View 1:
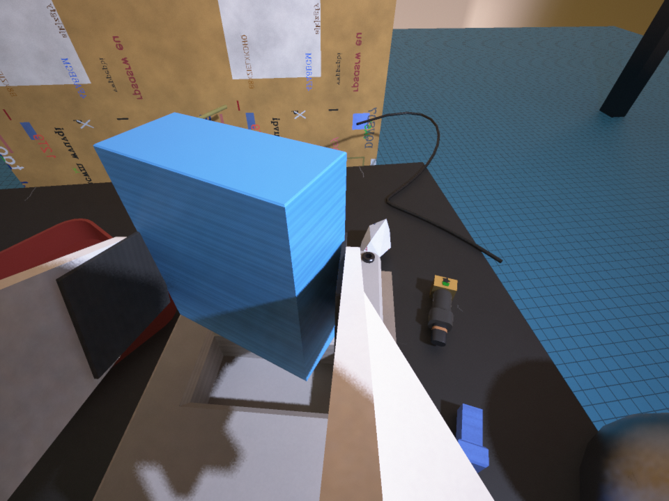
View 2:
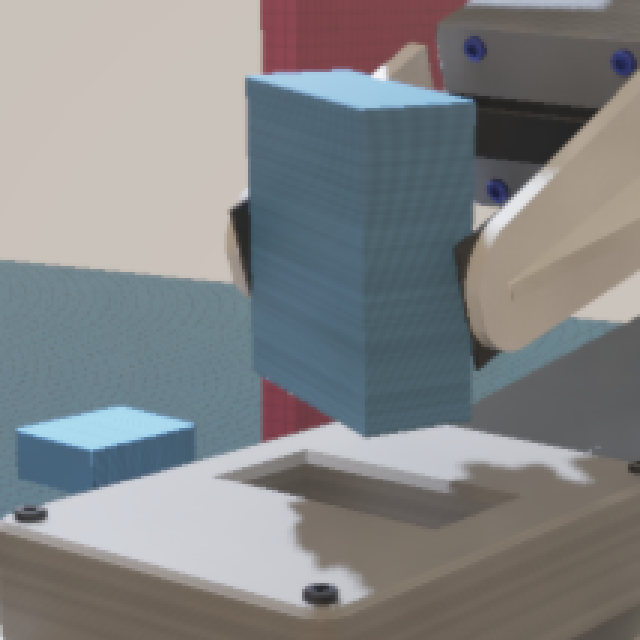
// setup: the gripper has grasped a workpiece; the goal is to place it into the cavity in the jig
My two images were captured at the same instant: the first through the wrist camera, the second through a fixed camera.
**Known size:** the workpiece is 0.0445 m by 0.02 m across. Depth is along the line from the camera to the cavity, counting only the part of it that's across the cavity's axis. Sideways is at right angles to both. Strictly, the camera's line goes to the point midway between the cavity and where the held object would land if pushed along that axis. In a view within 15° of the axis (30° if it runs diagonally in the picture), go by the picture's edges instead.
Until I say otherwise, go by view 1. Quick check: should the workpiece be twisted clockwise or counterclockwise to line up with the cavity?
counterclockwise
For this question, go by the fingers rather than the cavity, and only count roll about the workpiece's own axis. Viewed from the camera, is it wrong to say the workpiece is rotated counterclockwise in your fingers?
Yes
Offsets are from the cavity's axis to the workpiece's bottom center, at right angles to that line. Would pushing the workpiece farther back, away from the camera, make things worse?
Yes
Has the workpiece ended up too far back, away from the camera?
Yes
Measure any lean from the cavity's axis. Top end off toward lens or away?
away
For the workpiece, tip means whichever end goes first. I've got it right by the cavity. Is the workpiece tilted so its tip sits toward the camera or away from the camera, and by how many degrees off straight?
Tip toward the camera, 4°
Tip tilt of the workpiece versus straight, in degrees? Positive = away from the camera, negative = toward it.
-4°
